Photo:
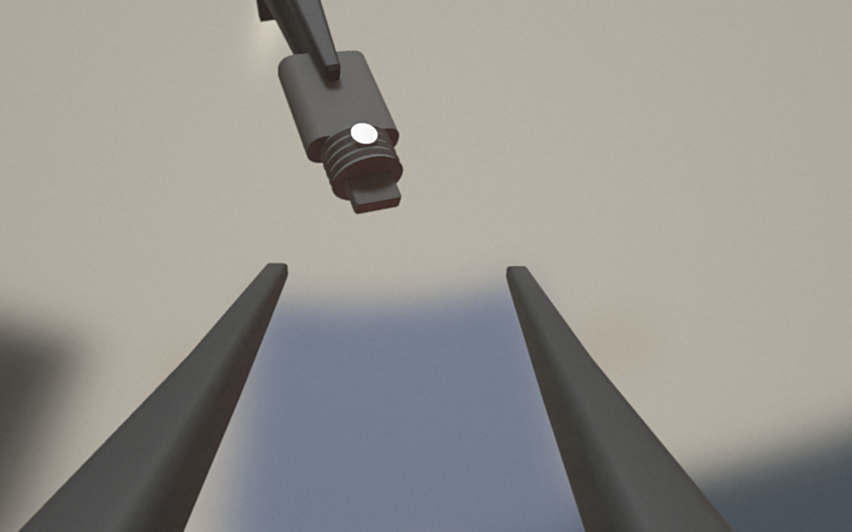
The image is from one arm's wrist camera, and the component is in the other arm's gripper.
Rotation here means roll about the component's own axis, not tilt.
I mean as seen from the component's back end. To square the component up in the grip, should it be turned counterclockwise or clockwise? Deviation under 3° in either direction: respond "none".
Clockwise
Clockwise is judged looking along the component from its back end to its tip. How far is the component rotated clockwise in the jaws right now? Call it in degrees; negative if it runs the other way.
-6
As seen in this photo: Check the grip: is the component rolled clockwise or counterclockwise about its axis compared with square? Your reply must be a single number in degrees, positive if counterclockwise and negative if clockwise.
-6
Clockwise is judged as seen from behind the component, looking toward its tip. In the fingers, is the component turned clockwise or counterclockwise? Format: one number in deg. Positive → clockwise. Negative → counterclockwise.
-6
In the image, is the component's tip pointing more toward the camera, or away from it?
Toward
